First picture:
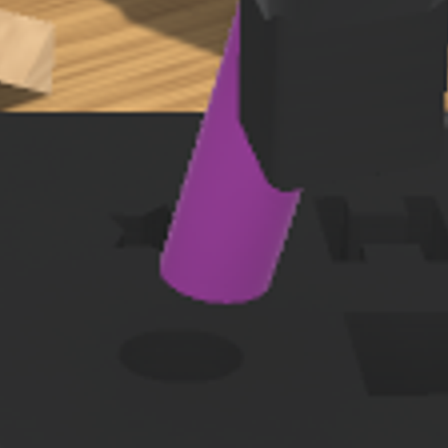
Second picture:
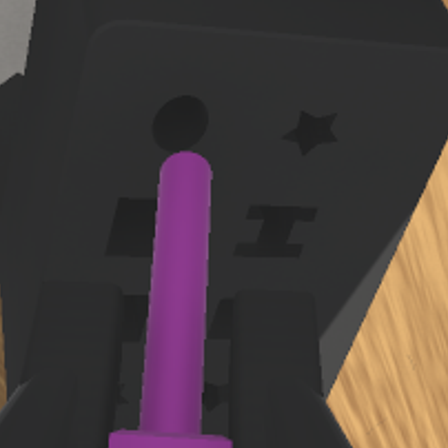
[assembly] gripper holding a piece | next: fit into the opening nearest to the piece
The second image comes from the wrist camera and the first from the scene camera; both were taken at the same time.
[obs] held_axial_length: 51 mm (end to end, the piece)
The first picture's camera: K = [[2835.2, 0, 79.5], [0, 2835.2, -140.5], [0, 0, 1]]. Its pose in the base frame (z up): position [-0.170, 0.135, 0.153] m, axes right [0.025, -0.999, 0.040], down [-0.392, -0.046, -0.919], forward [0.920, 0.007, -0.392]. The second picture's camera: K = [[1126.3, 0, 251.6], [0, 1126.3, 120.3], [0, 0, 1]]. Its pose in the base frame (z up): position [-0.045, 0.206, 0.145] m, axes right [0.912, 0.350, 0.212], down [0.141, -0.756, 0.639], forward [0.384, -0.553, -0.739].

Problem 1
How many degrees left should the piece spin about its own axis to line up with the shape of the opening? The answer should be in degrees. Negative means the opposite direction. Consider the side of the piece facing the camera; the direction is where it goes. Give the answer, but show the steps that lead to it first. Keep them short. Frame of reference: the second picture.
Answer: Across its tip, its midline runs from [160, 172] to [211, 176]
Matched to the opening, that would run from [160, 170] to [210, 179]
So it's rolled about 9° left
=> -9
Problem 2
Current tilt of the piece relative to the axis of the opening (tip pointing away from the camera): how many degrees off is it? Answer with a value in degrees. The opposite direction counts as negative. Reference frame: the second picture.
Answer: -4
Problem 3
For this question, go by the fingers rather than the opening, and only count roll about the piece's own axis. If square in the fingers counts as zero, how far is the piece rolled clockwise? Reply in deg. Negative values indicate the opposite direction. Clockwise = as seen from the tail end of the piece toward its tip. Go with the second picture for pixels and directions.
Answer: 3
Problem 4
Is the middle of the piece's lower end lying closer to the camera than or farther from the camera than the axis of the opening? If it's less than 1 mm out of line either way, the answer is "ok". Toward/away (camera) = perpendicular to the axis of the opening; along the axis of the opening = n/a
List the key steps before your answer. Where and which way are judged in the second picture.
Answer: The second picture: tip at [185, 174], opening at [180, 124]
The first picture: tip at [215, 273], opening at [180, 355]
Let g be the gap along the axis, d the offset away from the second picture's camera, and s the offset to the right in the second picture
s ≈ -0.8 mm
In the second picture it looks 5.8 mm out along the axis: 0.66 g + 0.75 d = 5.8
In the first picture it looks 2.0 mm across the axis (right is positive): 0.85 d - 0.52 s = 2.0
Solving: g = 6.7 mm, d = 1.9 mm
=> farther
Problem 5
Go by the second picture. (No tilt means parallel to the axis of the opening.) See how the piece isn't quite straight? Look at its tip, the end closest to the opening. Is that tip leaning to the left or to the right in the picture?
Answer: Right
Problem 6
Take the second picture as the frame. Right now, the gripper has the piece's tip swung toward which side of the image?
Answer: Right
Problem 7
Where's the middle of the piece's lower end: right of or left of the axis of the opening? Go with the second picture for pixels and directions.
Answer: left
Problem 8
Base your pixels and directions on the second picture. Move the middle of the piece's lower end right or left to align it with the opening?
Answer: right
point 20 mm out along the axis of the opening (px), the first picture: [196, 100]
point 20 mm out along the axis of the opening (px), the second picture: [211, 245]
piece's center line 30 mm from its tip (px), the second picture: [171, 408]
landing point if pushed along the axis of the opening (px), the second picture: [176, 137]
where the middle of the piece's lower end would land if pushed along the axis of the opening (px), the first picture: [209, 355]
